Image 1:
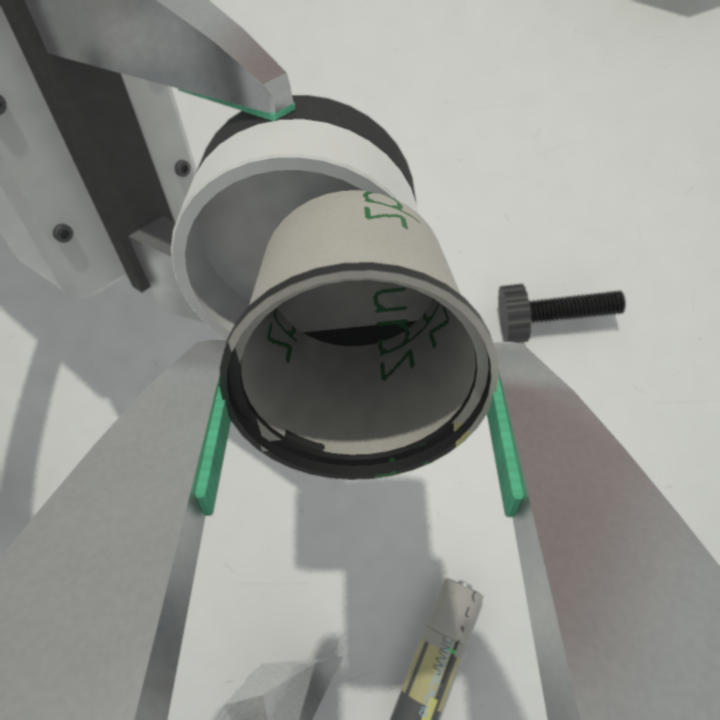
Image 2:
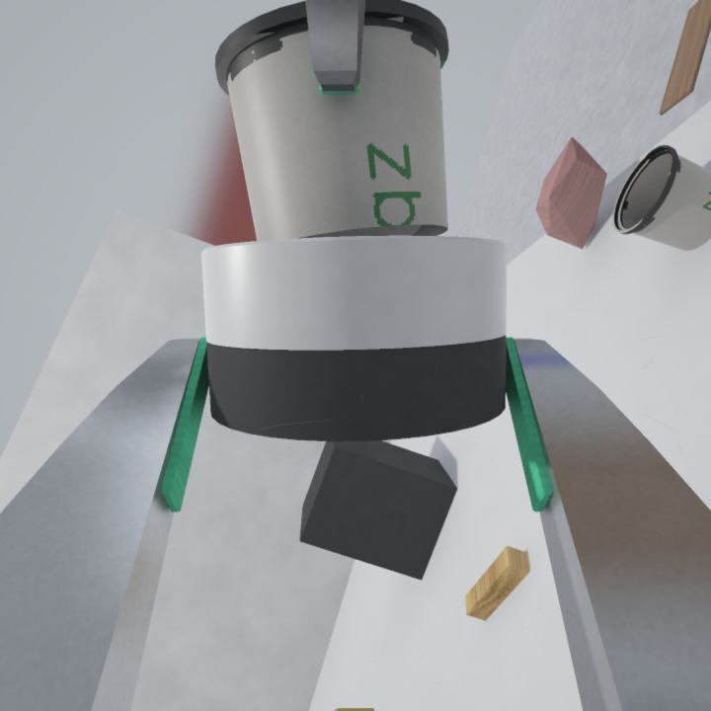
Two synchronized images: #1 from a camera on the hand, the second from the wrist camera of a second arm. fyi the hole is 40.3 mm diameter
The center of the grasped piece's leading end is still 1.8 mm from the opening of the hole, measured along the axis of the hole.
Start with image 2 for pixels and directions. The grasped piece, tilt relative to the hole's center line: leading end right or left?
right

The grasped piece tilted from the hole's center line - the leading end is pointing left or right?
right

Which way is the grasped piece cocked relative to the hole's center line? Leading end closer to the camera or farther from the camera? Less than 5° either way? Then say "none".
none

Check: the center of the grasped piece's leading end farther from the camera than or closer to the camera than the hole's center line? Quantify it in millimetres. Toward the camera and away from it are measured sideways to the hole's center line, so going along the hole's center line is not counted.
farther, 9.8 mm

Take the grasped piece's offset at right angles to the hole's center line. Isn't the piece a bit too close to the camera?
No
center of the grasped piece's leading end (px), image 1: (353,276)
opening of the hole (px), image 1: (299,275)
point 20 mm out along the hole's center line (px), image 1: (291,352)
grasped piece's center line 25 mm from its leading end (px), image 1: (358,367)
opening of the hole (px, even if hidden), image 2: (354,249)
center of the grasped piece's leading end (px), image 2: (353,242)
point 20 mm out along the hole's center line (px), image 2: (350,112)
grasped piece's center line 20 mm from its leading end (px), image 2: (339,121)
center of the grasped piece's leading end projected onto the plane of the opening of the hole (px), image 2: (353,253)
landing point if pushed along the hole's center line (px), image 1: (353,270)
